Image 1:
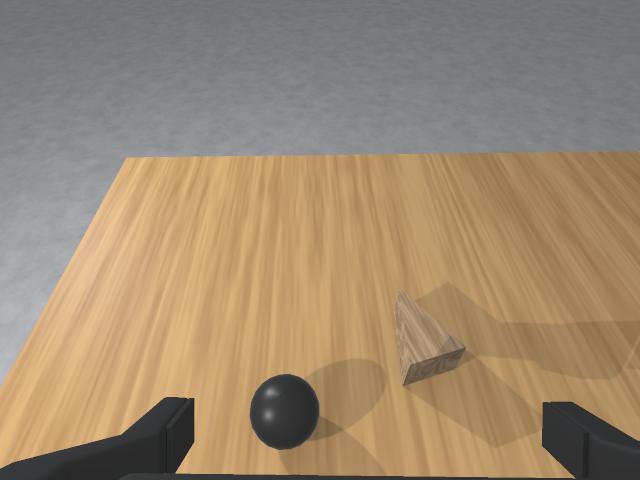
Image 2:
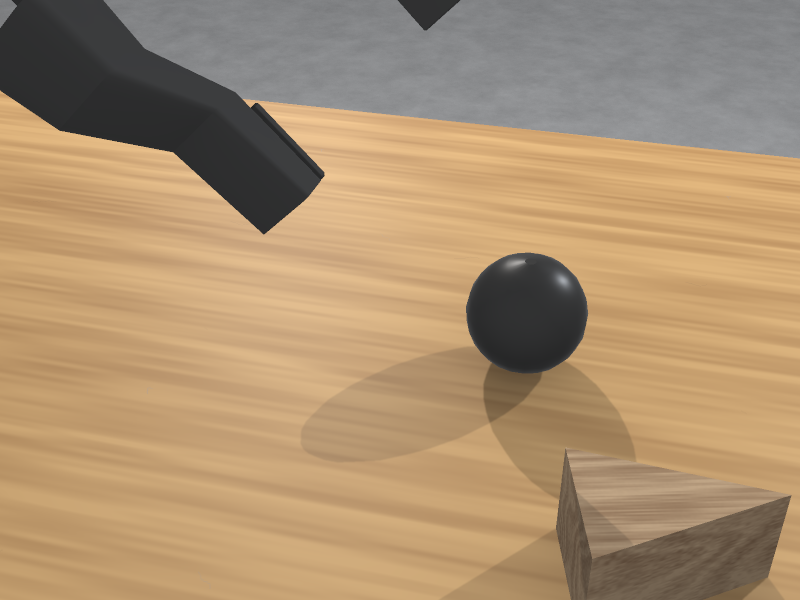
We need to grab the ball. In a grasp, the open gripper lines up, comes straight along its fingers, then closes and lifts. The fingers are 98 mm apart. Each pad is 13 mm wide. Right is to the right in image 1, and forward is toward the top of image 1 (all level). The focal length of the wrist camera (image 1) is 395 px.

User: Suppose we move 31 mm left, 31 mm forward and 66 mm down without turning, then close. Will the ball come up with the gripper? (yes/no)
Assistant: yes

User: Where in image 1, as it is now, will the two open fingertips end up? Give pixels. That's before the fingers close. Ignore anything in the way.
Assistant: (174, 403) and (388, 406)

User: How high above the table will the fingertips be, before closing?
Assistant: 22 mm
